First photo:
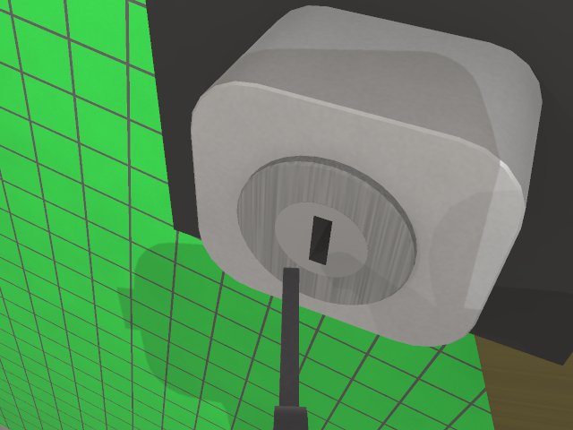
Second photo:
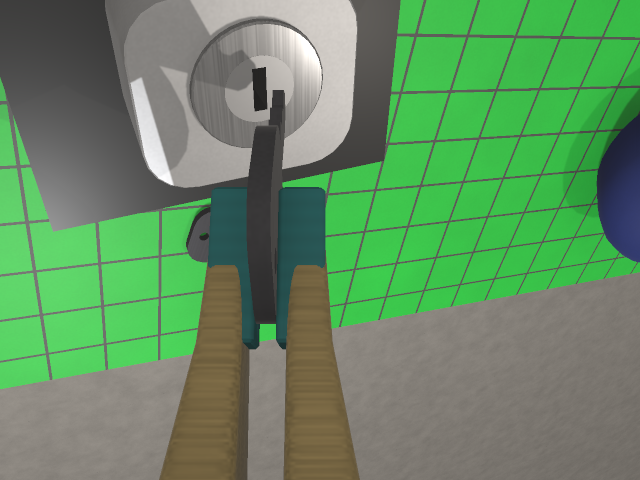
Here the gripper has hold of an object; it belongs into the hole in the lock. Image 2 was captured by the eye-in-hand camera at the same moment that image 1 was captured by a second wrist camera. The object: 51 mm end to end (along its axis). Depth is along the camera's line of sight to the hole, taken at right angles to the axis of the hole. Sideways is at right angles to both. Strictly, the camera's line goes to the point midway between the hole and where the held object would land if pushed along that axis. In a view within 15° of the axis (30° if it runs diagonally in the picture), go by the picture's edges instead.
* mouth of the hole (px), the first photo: (320, 241)
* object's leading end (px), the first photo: (290, 273)
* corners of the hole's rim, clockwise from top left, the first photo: (313, 215), (332, 221), (326, 265), (308, 259)
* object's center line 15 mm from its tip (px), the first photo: (288, 363)
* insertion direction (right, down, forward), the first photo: [0.38, -0.62, 0.68]
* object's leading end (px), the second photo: (279, 99)
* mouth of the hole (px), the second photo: (259, 89)
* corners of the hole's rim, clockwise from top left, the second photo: (252, 69), (265, 66), (267, 109), (254, 111)
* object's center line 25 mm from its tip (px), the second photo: (272, 174)
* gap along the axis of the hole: 7 mm
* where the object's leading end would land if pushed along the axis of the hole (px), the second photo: (268, 83)
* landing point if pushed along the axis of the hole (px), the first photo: (307, 242)
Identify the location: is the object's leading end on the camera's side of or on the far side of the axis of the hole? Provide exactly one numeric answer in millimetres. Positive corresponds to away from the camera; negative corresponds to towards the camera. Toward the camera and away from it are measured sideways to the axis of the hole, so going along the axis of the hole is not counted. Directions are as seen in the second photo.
0
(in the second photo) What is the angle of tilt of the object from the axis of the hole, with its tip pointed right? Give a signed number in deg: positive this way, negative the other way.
19
